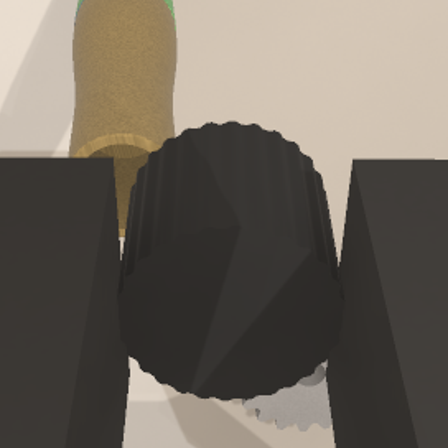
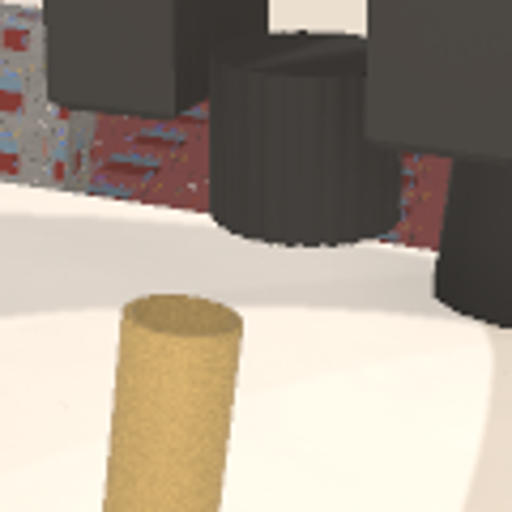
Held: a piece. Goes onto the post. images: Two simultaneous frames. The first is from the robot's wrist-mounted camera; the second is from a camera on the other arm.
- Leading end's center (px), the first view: [227, 209]
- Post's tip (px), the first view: [122, 187]
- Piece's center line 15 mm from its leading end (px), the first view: [230, 317]
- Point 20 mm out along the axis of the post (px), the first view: [120, 294]
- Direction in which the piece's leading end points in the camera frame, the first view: [0.00, -0.66, 0.75]
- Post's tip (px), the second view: [182, 315]
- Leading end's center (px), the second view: [305, 212]
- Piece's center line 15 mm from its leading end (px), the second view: [308, 56]
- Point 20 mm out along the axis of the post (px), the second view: [204, 113]
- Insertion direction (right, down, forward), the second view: [-0.09, 0.94, 0.34]
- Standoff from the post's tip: 11.7 mm
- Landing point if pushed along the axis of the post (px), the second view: [289, 329]
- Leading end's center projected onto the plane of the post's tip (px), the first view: [217, 155]
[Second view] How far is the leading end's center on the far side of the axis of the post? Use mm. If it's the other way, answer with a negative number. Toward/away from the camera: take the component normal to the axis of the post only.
-0.4
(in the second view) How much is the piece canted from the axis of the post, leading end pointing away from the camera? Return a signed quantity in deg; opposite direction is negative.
4
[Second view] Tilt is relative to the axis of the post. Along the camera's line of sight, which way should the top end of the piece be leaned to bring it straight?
Away from the camera
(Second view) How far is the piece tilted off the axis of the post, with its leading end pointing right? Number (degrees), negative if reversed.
6
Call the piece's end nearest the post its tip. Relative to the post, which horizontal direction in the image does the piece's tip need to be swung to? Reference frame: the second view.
Left
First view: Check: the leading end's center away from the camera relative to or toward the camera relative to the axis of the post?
Toward
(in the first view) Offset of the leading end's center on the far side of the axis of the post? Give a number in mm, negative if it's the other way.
-2.9
